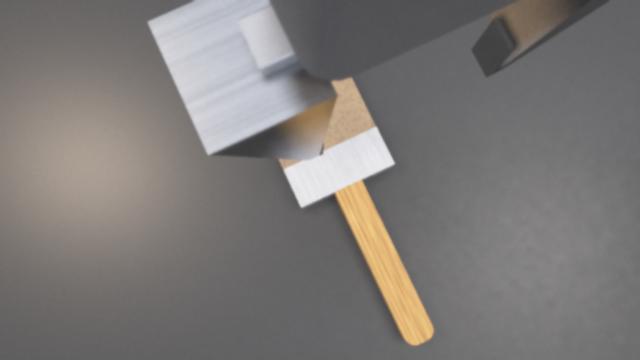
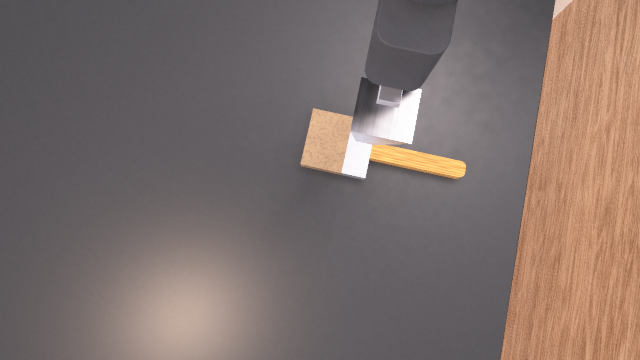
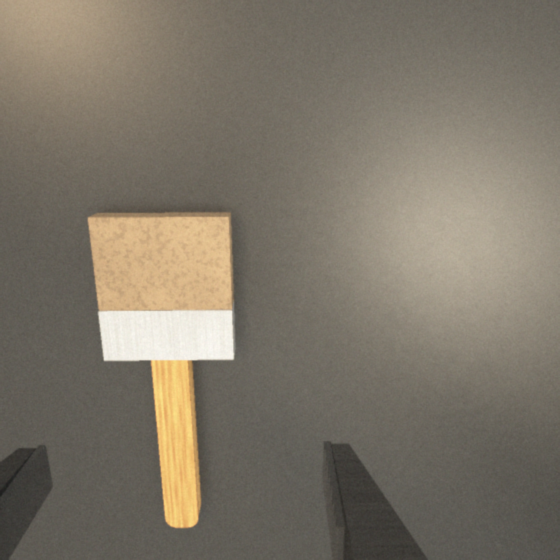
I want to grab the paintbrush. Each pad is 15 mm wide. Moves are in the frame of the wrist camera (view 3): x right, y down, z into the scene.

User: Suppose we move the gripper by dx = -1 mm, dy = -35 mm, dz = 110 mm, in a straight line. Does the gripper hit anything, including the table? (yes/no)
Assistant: yes

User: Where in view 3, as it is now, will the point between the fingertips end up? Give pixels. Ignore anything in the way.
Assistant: (224, 318)

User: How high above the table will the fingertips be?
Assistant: -4 mm

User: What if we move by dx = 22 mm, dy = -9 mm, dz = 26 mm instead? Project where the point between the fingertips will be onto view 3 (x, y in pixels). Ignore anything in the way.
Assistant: (264, 411)
